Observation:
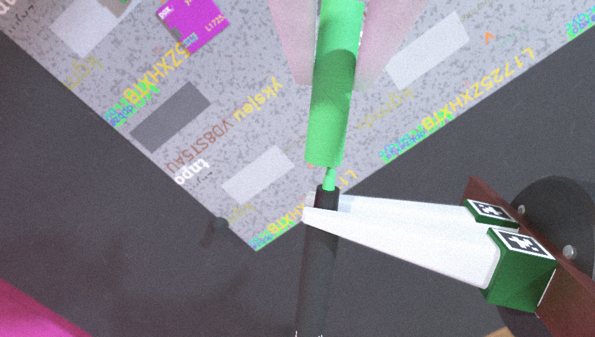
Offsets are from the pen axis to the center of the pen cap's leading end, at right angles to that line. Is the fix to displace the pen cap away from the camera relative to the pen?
Yes
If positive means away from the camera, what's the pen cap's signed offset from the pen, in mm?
-5.4 mm
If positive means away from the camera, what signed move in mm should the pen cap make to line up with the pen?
+5.4 mm
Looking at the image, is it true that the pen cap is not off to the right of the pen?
Yes
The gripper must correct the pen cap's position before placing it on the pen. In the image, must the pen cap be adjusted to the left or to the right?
To the right
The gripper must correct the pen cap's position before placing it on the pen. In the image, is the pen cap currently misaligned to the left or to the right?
To the left
